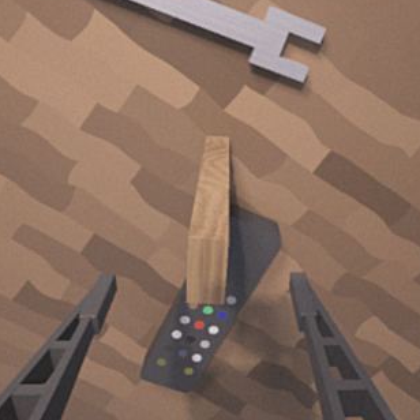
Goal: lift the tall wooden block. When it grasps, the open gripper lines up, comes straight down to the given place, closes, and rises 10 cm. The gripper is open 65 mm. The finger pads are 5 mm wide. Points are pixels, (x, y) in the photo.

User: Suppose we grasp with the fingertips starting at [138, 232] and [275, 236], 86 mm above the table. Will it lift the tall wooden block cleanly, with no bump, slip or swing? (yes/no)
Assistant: yes
